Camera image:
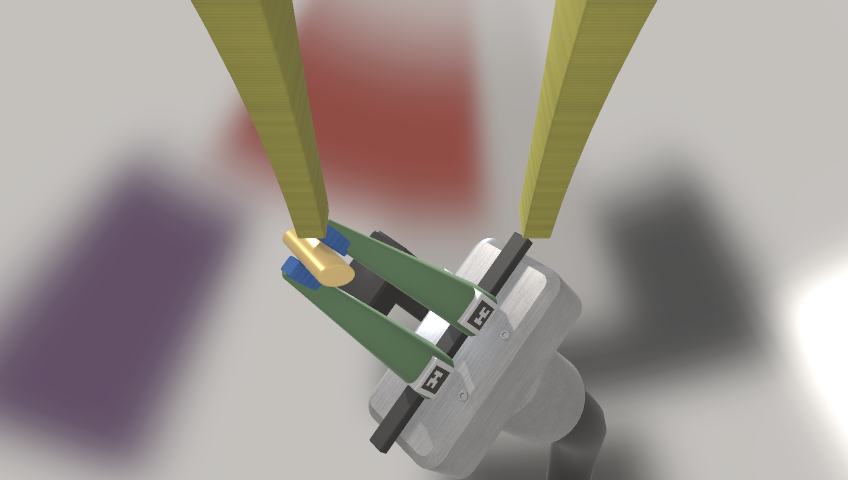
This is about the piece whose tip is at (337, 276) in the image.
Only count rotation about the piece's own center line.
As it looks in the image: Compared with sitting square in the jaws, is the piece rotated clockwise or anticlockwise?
Anticlockwise
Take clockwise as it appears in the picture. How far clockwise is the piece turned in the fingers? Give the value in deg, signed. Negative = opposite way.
-29.9
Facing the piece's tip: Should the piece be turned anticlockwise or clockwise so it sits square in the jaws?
Clockwise
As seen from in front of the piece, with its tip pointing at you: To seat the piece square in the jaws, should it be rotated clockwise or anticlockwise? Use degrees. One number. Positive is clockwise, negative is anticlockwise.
29.9
